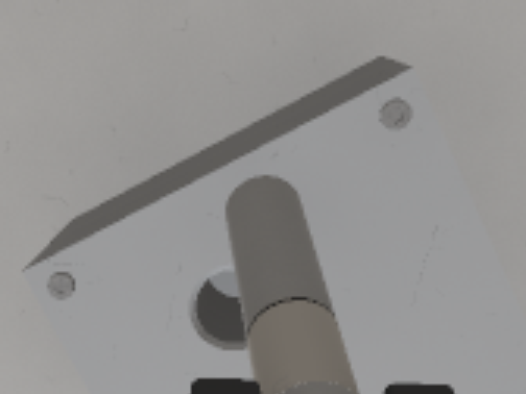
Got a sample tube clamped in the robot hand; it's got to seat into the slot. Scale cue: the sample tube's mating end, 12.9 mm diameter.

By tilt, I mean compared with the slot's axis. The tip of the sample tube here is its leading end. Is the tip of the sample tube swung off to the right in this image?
No.
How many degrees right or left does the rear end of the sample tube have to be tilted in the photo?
7.4° left.
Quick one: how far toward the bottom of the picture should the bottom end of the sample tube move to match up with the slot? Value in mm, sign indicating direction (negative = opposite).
18.4
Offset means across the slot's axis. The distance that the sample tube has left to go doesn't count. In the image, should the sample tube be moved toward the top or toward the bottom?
Bottom
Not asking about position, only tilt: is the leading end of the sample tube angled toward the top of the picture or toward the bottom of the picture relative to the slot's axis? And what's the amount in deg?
17.5° up
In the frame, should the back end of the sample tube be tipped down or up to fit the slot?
up
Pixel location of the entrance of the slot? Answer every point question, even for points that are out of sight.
[233, 308]
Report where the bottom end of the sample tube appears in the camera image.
[262, 207]
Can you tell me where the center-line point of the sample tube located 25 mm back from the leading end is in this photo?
[280, 283]
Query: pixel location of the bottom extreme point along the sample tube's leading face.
[259, 237]
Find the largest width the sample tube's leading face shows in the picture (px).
69
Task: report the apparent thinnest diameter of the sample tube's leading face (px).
60
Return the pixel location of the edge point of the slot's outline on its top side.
[235, 271]
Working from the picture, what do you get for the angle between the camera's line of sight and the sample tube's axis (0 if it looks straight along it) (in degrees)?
28.0
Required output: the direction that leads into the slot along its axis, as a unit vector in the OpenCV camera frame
[0.15, -0.34, 0.93]
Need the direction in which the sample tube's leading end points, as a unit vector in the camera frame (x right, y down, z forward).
[0.02, -0.61, 0.80]
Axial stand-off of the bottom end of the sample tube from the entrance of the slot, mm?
Unclear when looking along the axis: probably 0 to 7 mm. A side view would settle it.
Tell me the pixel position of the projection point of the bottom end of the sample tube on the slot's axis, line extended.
[233, 311]
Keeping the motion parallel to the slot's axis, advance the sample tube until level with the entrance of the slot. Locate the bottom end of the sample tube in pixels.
[262, 205]
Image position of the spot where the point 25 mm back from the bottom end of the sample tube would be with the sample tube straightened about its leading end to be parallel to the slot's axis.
[261, 235]
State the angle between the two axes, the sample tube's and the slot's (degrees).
19.1
